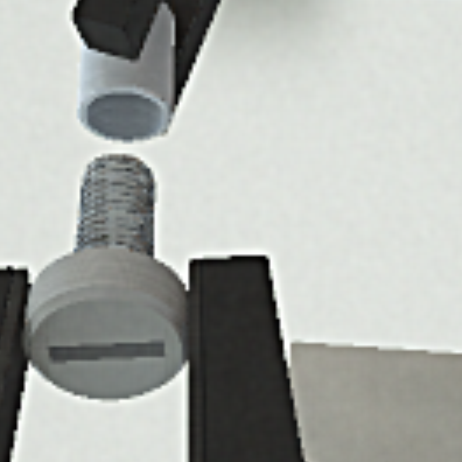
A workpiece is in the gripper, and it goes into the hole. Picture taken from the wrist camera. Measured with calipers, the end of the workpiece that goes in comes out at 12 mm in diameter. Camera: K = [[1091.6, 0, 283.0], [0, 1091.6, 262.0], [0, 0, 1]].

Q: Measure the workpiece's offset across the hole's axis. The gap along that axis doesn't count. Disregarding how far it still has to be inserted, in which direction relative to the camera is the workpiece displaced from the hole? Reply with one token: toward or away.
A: toward

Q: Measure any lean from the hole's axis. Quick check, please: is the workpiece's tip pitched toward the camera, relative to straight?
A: No
